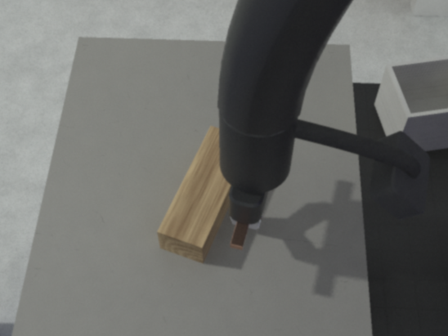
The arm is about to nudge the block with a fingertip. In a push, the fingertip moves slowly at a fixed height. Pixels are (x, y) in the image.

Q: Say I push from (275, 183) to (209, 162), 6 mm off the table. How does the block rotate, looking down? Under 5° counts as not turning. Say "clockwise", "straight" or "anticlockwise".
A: anticlockwise
